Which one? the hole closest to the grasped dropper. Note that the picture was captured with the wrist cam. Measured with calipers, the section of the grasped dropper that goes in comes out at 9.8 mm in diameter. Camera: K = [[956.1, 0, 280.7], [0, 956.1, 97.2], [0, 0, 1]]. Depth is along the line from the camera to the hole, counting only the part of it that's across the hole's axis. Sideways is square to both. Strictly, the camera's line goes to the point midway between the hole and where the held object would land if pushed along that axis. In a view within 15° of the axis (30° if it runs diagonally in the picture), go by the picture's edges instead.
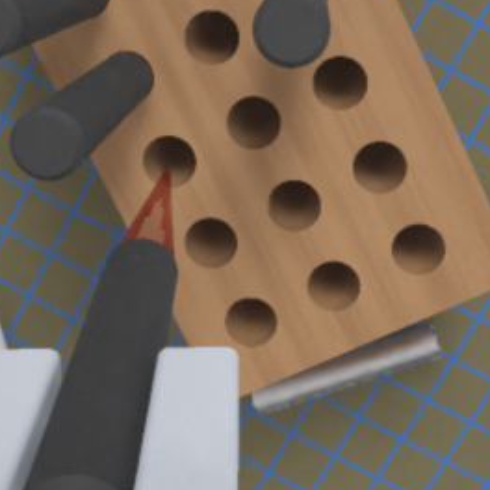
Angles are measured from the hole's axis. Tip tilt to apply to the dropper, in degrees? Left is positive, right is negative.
-4.8°
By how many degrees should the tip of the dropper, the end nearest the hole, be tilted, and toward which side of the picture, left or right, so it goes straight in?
4.8° to the right
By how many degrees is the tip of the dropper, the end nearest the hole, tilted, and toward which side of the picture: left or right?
4.8° to the left
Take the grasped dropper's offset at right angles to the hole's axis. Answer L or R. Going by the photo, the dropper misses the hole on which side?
R
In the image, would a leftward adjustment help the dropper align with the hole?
Yes
